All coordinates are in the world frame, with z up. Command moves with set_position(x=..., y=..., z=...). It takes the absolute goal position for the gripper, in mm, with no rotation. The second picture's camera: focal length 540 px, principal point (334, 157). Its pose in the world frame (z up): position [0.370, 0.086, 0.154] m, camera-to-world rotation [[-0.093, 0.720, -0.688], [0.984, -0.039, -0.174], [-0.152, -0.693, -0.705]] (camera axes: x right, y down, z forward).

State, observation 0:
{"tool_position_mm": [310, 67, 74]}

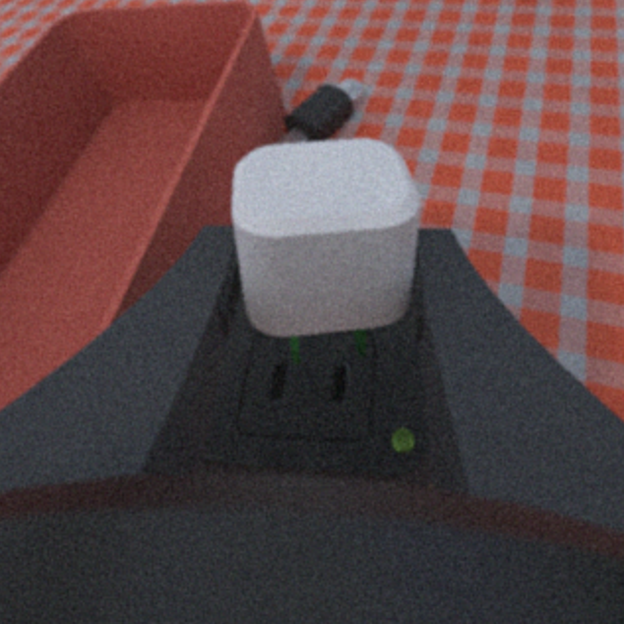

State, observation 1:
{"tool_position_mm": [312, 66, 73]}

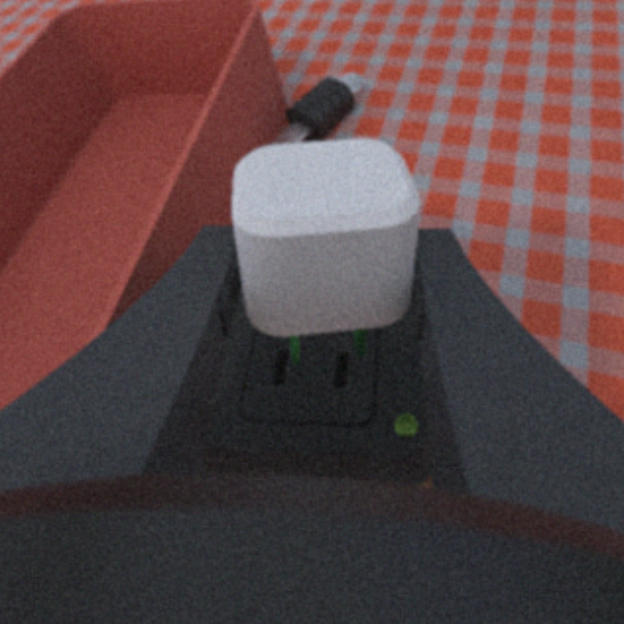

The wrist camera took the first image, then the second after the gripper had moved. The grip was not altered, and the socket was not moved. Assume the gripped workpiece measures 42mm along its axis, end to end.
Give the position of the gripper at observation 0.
[310, 67, 74]

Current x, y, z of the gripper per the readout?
[312, 66, 73]
